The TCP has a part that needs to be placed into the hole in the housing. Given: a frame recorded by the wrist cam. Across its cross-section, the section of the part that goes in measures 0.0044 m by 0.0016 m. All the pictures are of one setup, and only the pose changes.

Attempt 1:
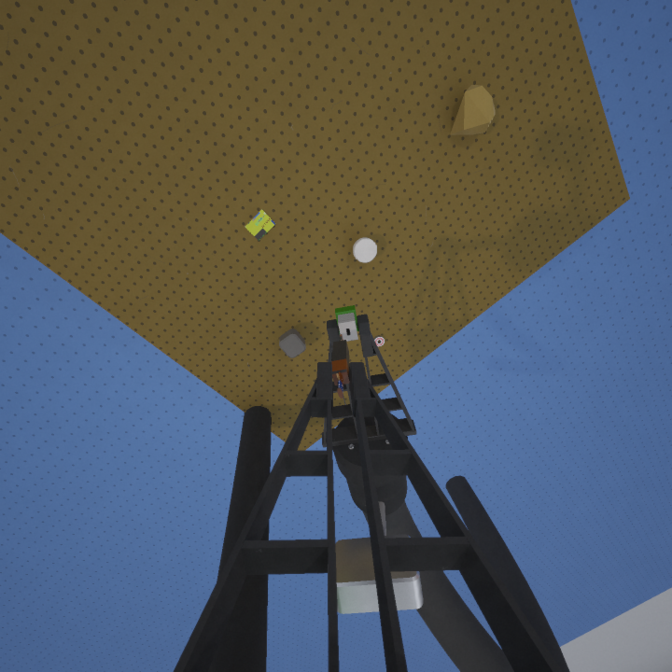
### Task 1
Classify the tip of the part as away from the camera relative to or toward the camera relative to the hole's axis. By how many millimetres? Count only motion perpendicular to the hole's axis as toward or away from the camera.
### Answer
2.9 mm away

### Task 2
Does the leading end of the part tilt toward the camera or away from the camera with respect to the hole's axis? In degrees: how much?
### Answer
0 degrees
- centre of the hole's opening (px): (348, 331)

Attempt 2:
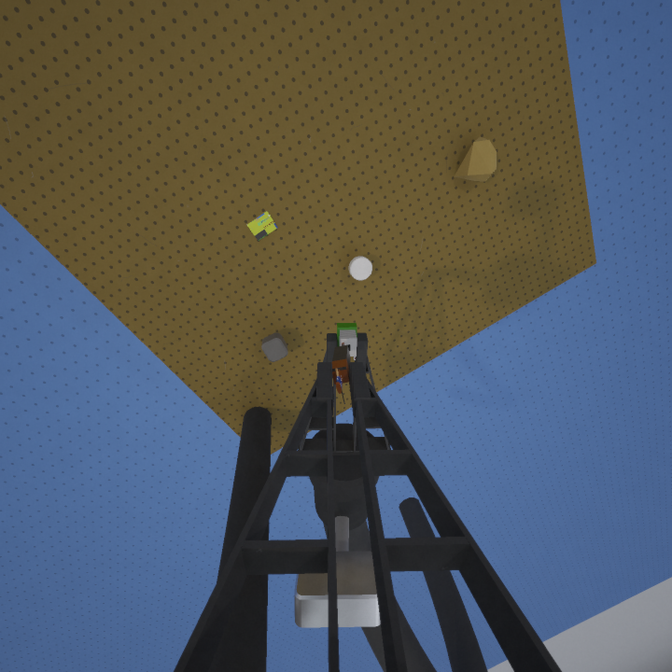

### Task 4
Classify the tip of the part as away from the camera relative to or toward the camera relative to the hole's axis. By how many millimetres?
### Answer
3.6 mm toward

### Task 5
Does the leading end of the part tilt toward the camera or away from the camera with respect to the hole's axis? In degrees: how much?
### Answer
8 degrees away
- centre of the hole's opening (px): (348, 348)
